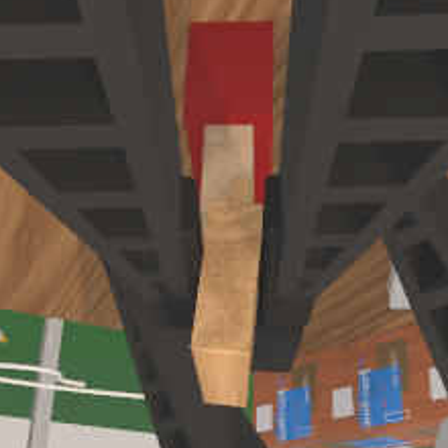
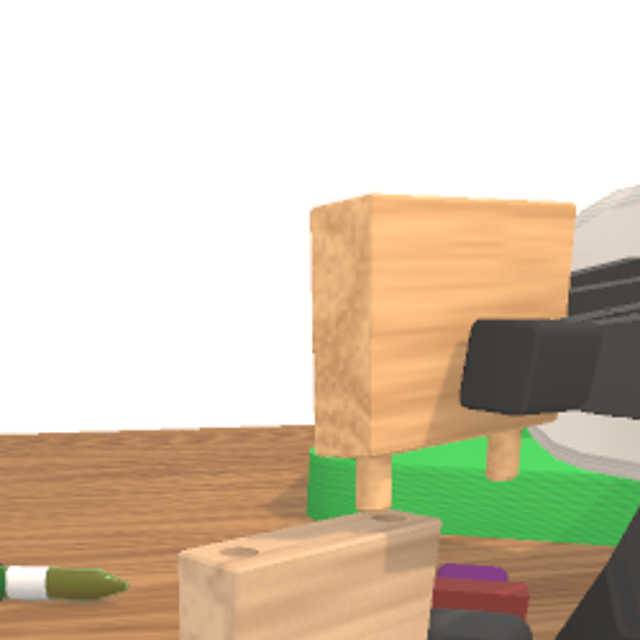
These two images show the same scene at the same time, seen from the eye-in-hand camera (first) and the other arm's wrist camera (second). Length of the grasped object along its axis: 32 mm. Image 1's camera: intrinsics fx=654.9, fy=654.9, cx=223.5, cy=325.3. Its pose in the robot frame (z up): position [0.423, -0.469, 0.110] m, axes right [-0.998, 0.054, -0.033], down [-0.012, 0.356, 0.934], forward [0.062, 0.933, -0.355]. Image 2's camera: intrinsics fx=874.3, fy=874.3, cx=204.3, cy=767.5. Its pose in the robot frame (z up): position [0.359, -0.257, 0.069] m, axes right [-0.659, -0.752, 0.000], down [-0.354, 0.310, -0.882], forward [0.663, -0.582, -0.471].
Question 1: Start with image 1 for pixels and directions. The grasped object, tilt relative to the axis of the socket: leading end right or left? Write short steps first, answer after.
Leading end at (241,218)
30 mm back along its center line: (224,369)
If it were straight, that would be at (237,369)
The difference has a component of 13.7 px left
At about 5.69 px/mm, that's 13.7 / 5.69 = 2.4 mm
Its back end leans asin(2.4 / 30) = 5° that way, so its leading end points right
Answer: Right

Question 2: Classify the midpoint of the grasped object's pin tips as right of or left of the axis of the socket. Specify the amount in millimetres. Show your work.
Leading end at (241,218), socket at (229,254)
Gap along the axis ≈ 2.7 mm
Pushed straight in, it lands at (242,206)
Its miss has a component of 10.9 px right
Scale that way ≈ 4.83 px/mm
Offset = 10.9 / 4.83 = 2.3 mm
Answer: 2.3 mm right

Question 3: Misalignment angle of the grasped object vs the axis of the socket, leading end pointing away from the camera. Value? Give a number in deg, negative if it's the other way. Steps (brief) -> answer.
Leading end at (241,218)
30 mm back along its center line: (224,369)
If it were straight, that would be at (237,369)
The difference has a component of 1.8 px away from the camera
At about 1.66 px/mm, that's 1.8 / 1.66 = 1.1 mm
Its back end leans asin(1.1 / 30) = 2° that way, so its leading end points toward the camera
Answer: -2

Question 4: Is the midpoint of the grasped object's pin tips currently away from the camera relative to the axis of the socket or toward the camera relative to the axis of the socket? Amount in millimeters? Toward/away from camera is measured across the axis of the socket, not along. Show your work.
Image 1: leading end at (241,218), socket at (229,254)
Image 2: leading end at (441,494), socket at (319,533)
Let g be the gap along the axis, d the offset away from image 1's camera, and s the offset to the right in image 1
s ≈ 2.3 mm
In image 1 it looks -6.8 mm out along the axis: 0.89 g + 0.45 d = -6.8
In image 2 it looks 15.7 mm across the axis (right is positive): -0.7 d + 0.72 s = 15.7
Solving: g = 2.5 mm, d = -20.1 mm
Answer: 20.1 mm toward

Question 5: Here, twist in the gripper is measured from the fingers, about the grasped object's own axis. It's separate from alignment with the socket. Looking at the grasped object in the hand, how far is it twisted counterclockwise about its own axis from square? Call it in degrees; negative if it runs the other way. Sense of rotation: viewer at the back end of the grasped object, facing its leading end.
0
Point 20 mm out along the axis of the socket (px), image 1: (227,339)
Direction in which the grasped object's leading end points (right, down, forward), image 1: [0.11, -0.94, 0.32]
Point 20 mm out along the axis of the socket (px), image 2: (330,352)
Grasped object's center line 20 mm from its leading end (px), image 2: (448,324)
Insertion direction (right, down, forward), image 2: [0.00, 0.88, 0.47]
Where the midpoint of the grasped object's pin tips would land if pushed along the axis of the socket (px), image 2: (438,515)
